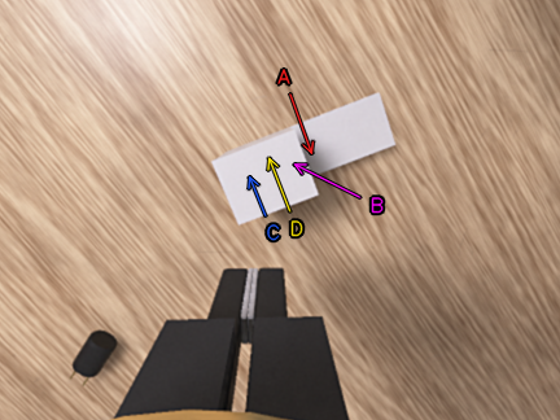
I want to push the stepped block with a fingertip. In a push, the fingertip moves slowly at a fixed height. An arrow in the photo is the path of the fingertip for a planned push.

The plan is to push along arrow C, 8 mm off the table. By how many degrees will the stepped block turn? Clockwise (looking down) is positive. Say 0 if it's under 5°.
22
